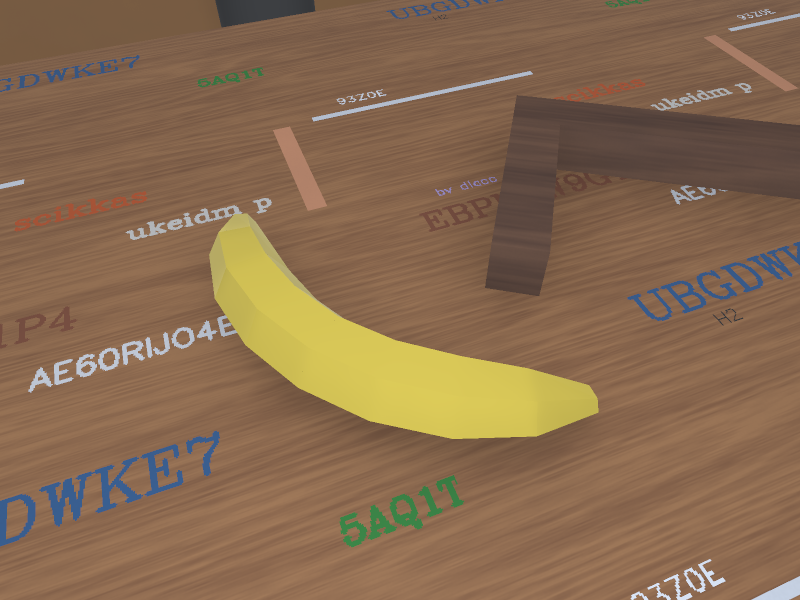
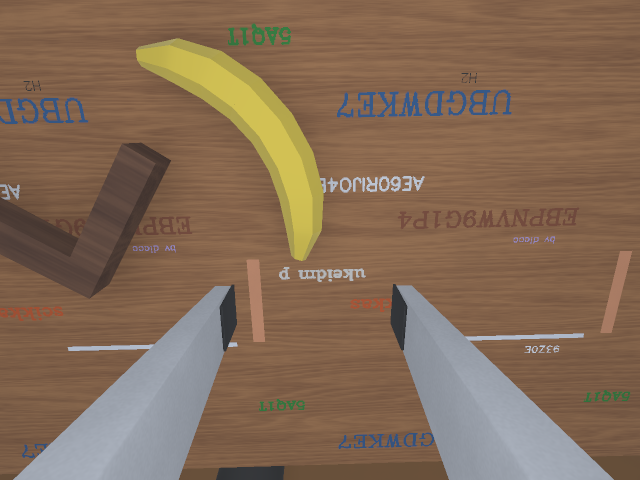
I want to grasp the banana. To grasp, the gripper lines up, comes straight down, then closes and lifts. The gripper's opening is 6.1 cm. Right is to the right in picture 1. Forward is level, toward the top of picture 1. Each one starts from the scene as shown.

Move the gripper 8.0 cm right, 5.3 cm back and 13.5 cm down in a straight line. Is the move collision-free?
No

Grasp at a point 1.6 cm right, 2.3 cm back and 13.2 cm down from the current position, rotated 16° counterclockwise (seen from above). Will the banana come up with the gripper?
Yes.

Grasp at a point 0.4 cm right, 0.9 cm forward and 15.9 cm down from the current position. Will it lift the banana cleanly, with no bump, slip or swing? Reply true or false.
false

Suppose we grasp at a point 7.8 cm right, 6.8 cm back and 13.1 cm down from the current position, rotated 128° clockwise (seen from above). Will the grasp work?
Yes.

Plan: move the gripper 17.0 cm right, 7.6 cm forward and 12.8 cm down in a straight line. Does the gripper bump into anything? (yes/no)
yes

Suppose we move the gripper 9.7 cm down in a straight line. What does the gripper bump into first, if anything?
Nothing

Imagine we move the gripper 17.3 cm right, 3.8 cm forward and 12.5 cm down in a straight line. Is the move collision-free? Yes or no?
No
